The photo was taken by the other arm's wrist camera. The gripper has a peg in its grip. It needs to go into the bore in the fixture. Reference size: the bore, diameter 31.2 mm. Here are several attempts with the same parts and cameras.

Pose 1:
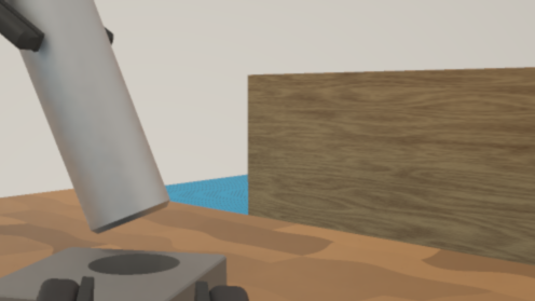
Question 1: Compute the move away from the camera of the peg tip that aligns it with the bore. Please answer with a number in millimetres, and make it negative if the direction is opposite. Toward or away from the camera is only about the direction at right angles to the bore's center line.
-24.0
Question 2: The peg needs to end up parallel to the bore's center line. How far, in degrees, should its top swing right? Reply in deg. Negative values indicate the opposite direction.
19
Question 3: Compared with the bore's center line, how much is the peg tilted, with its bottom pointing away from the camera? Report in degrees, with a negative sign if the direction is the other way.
-10
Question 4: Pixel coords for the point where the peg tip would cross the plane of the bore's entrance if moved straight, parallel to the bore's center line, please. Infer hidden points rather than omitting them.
(133, 248)

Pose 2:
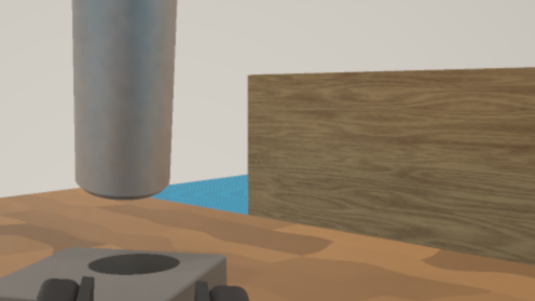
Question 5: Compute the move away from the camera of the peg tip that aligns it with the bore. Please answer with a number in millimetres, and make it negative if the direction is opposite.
0.8
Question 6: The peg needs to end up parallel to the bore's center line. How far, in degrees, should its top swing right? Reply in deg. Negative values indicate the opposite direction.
-3
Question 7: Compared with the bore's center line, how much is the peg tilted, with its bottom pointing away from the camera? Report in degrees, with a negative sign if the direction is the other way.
13
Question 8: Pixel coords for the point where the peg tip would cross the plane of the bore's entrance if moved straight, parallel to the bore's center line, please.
(126, 264)

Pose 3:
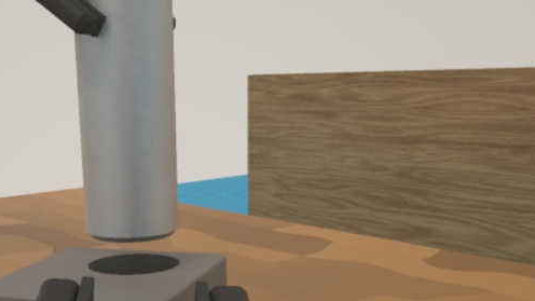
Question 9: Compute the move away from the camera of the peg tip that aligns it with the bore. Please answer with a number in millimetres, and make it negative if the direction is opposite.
0.0
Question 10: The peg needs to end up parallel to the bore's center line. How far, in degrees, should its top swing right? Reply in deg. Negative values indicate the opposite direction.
0
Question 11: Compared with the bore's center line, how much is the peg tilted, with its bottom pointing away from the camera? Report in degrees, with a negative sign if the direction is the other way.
0
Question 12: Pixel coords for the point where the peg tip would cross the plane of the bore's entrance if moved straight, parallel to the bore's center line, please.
(133, 263)

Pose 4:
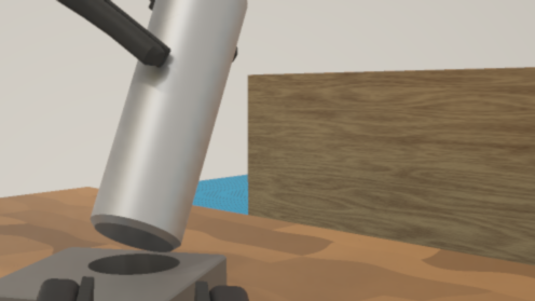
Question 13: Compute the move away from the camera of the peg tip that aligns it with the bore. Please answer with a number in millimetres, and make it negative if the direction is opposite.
6.5
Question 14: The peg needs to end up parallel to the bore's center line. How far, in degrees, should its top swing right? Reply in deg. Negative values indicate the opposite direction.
-18
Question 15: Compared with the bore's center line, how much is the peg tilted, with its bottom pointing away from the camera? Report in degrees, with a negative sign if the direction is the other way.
-26
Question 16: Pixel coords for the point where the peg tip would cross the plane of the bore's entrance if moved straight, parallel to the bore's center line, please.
(135, 268)

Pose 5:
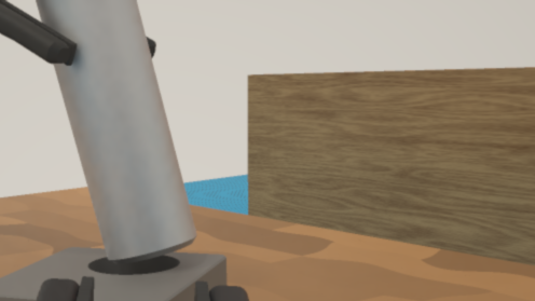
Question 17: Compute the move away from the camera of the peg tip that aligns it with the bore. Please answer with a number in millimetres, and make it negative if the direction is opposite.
1.4
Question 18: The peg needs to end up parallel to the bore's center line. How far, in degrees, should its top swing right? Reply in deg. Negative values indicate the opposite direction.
13
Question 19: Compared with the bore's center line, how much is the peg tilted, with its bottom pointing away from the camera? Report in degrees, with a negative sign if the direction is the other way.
-6
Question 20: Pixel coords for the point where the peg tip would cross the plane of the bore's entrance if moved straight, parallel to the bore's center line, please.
(154, 263)

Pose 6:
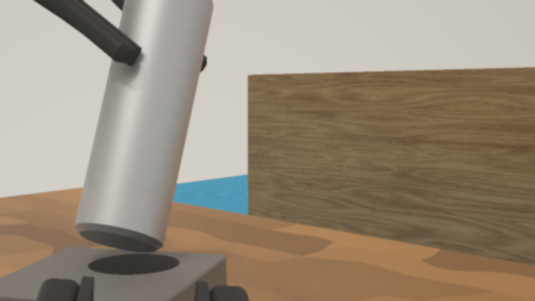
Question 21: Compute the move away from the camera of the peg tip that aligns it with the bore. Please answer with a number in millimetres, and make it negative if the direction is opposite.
-3.6
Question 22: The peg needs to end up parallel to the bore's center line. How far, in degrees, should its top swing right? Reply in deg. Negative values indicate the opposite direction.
-15
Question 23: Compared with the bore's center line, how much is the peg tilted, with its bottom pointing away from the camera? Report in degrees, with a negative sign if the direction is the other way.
-22
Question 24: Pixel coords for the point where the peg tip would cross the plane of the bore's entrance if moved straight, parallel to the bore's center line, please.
(118, 262)

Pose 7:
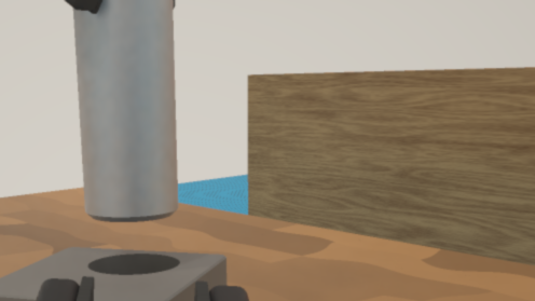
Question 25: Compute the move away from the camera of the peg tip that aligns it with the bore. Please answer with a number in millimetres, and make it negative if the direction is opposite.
0.1
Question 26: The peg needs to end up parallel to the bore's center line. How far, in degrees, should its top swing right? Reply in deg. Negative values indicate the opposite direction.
0
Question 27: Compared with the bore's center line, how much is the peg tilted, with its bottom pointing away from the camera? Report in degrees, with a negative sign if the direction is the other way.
0
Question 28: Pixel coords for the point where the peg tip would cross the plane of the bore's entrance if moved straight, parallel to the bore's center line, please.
(134, 263)

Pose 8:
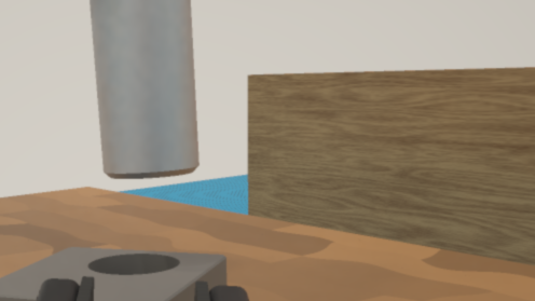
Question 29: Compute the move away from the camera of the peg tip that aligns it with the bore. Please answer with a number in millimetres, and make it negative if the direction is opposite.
4.8
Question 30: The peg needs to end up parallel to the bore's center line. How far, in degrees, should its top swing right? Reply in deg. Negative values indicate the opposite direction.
2
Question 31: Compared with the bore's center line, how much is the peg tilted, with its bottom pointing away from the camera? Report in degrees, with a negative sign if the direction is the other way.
-2
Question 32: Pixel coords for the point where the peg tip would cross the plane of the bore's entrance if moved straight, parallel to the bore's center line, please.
(154, 266)
